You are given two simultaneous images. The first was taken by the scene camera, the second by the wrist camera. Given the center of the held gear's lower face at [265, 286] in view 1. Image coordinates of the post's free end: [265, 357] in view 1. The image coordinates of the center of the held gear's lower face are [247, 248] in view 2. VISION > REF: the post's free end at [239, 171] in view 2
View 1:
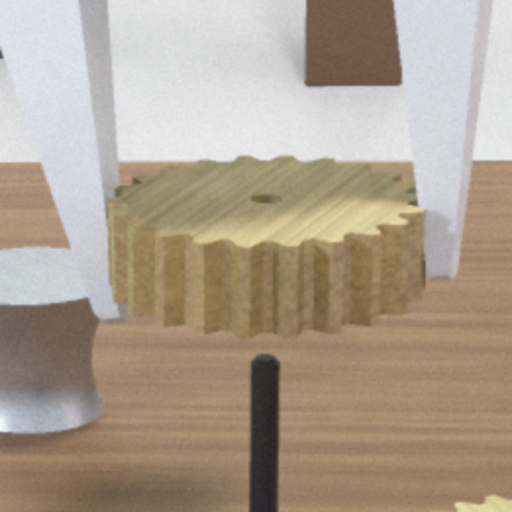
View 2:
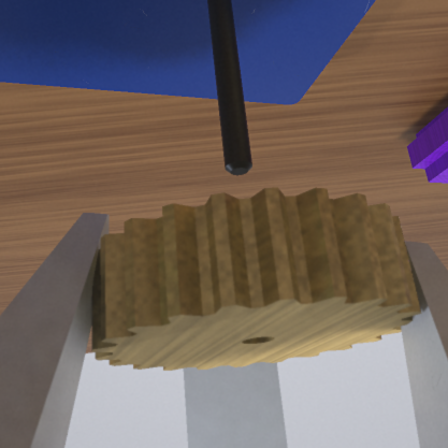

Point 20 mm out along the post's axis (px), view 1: [266, 245]
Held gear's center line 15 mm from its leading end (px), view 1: [266, 201]
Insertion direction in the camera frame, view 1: [0.05, 0.92, 0.39]
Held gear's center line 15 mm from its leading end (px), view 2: [257, 337]
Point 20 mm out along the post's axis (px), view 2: [252, 281]
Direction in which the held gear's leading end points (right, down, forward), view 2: [-0.11, -0.87, 0.47]
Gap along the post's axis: 13.6 mm
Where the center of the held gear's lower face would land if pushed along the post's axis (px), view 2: [239, 177]
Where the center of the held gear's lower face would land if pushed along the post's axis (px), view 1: [265, 362]

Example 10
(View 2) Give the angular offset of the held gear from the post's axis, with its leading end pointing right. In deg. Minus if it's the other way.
0

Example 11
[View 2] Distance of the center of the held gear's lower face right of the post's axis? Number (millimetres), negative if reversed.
-0.1

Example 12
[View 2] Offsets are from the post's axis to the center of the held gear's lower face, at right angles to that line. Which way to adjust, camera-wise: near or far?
Near.
